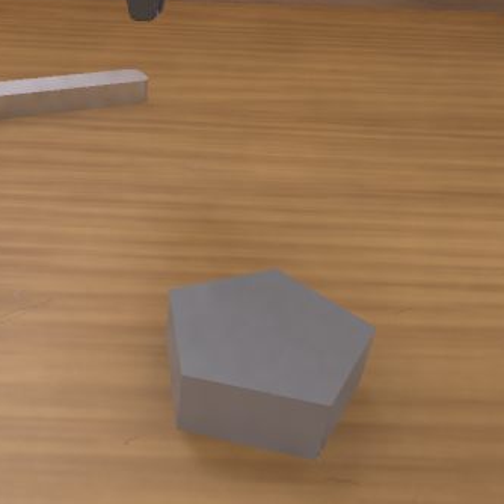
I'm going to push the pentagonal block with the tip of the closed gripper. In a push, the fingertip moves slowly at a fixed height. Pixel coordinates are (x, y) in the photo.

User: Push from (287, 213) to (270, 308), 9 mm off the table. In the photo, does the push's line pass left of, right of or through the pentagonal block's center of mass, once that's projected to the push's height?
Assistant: Through it

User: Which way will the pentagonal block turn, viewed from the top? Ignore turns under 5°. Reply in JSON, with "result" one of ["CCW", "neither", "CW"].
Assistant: {"result": "neither"}
